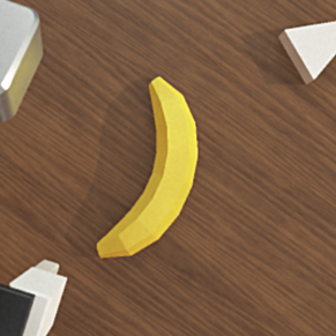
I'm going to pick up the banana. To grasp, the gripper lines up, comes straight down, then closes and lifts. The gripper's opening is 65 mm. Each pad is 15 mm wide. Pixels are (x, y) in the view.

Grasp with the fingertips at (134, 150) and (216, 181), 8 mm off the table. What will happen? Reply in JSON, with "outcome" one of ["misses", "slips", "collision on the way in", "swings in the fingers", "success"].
{"outcome": "success"}
